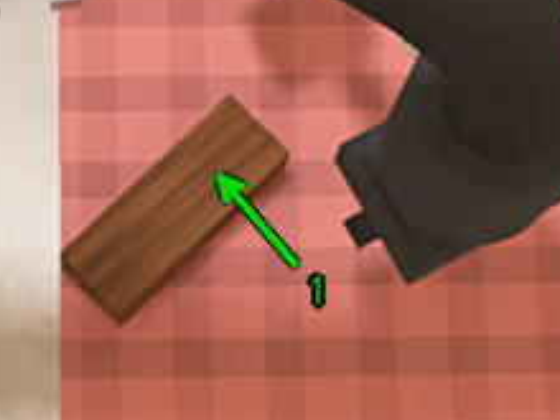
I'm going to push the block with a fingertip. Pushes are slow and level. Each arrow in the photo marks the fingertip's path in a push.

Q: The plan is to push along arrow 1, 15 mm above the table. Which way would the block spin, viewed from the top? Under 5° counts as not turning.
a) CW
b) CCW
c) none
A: b
